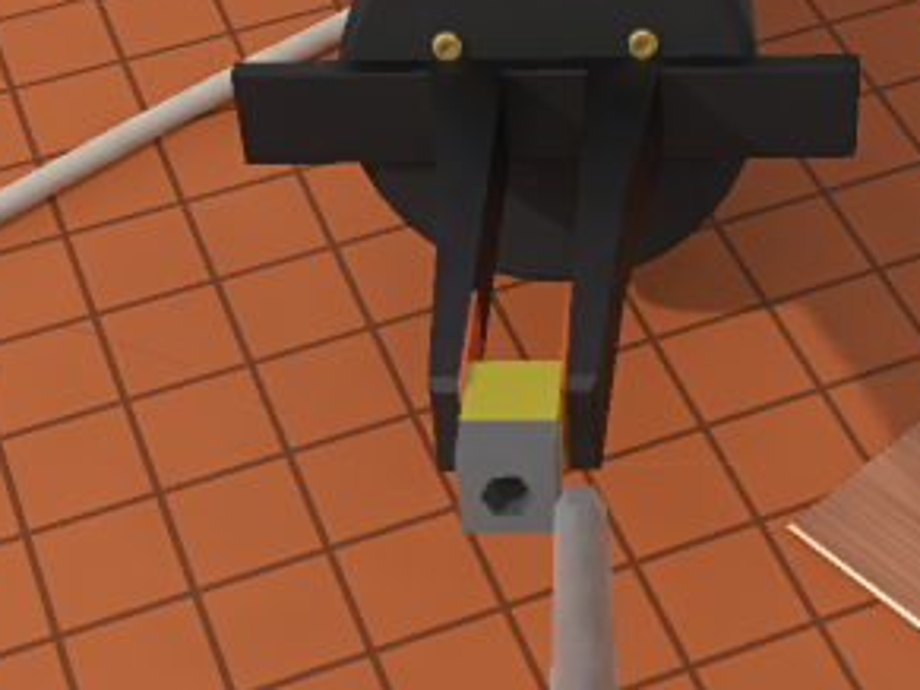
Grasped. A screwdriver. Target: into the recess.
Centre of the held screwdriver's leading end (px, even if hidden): x=580, y=506
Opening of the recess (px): x=507, y=496
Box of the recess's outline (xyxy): [481, 477, 533, 516]
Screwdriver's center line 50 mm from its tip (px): x=583, y=644
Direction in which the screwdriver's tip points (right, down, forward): [-0.05, -0.37, 0.93]
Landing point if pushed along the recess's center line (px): x=581, y=496
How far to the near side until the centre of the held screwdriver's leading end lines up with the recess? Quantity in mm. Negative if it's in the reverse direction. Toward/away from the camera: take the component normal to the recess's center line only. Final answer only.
-1.1
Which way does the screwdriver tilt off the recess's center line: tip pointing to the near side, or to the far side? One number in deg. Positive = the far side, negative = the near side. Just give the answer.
+20
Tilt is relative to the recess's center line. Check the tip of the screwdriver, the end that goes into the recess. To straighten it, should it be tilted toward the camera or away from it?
Toward the camera
